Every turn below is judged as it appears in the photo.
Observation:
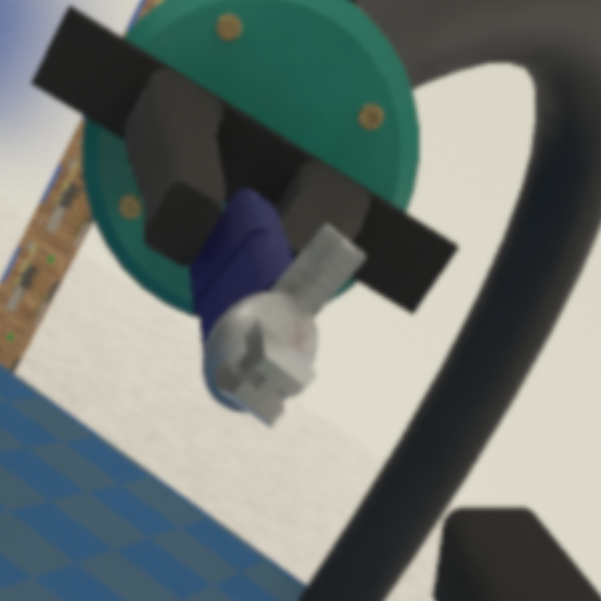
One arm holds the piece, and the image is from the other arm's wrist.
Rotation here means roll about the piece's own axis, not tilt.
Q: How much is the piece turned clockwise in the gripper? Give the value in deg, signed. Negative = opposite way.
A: 8
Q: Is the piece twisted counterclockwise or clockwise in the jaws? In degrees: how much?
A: 8 degrees clockwise
